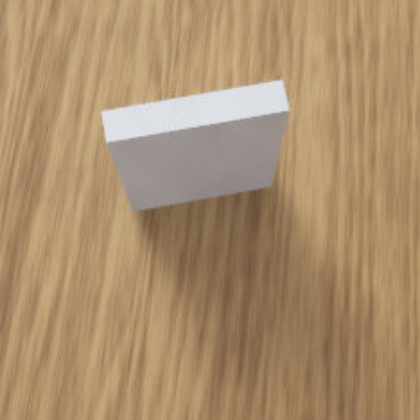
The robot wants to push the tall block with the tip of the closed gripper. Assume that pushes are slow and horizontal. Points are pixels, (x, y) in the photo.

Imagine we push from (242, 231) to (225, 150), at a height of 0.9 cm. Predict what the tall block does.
It slides, and turns counterclockwise by about 25° (seen from above).
